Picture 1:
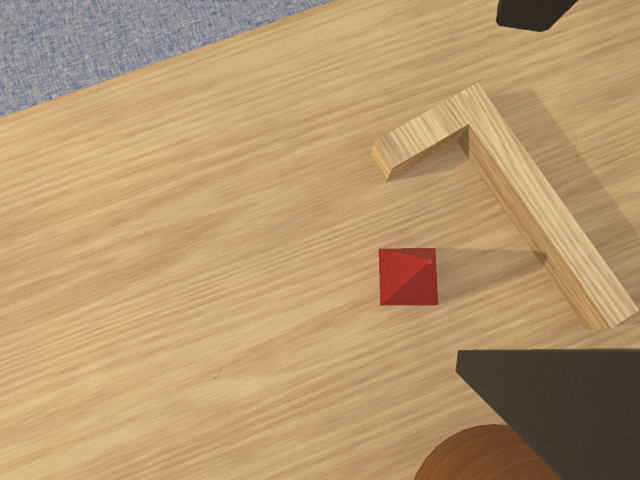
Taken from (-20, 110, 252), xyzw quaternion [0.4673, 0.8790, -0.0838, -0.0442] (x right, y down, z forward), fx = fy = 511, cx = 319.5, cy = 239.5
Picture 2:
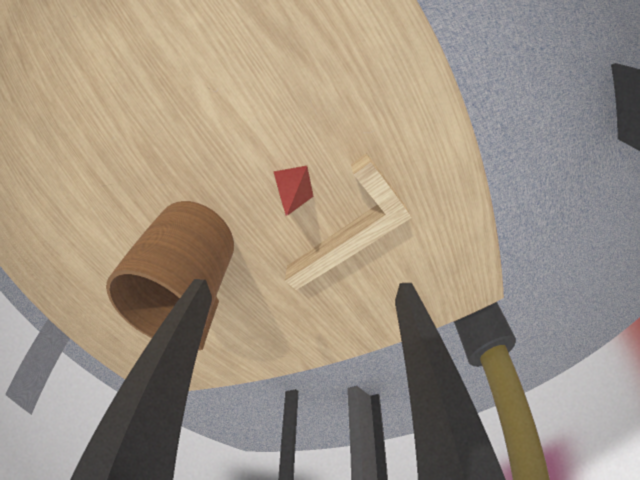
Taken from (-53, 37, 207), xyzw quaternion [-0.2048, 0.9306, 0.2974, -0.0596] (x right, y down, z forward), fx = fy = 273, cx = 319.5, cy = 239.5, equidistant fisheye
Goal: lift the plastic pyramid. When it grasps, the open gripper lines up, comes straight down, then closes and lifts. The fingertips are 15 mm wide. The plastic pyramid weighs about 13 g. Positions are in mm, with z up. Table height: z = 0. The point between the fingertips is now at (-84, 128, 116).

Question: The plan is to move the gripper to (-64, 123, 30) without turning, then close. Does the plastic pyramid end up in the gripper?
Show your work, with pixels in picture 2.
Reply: Open fingertips: (224, 192) and (353, 191)
Their height above the table: 30 mm
Way in: clear.
The fingers overlap it by 21 mm from their tips.
Width at the pads: 13 mm
Once gripped, the pads press on it about 15° from head-on.
Weight: about 13 g
Center of mass: (292, 190), 3 mm horizontally from the middle of where it's gripped
The pads can hold that.
Answer: Yes

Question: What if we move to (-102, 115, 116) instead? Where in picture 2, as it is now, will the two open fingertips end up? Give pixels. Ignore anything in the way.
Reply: (247, 284) and (439, 284)

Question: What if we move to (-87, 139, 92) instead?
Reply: (223, 273) and (383, 276)

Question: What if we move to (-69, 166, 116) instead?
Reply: (179, 317) and (337, 326)

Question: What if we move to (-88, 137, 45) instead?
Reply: (243, 228) and (374, 229)
